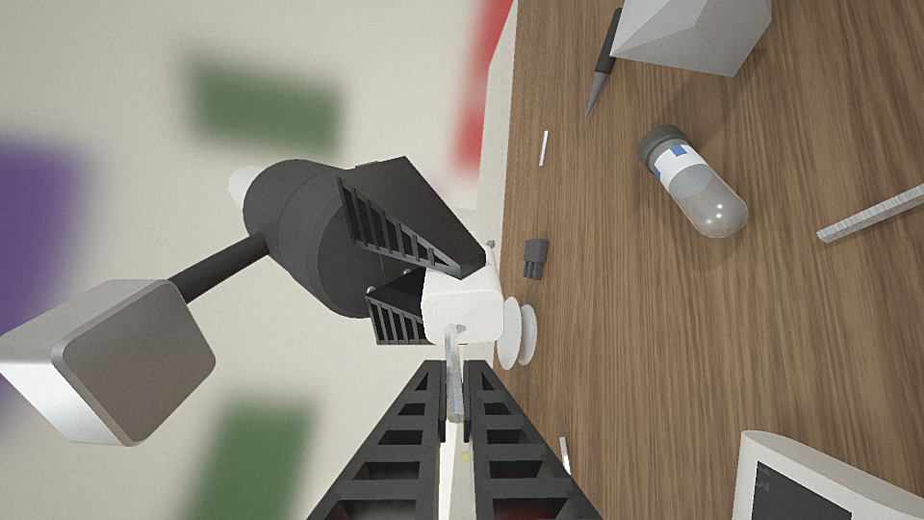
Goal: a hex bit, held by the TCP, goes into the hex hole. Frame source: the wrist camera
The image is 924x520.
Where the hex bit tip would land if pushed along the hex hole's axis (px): (450,321)

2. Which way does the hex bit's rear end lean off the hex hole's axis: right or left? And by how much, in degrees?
Right, 3 degrees

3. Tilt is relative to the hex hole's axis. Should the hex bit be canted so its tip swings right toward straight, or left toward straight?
Right

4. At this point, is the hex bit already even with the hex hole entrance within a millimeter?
No

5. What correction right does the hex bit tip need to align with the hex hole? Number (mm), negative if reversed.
3.2
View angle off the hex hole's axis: 40 degrees
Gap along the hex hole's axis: 3.5 mm

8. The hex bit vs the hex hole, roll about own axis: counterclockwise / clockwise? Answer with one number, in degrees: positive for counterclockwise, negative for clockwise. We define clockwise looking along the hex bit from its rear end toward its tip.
5

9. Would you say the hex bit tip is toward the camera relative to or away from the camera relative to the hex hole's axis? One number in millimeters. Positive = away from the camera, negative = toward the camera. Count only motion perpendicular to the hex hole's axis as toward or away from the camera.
-3.7

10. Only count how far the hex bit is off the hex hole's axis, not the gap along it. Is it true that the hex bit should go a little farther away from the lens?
Yes
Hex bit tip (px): (450,328)
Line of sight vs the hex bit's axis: 40 degrees
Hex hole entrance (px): (459,329)
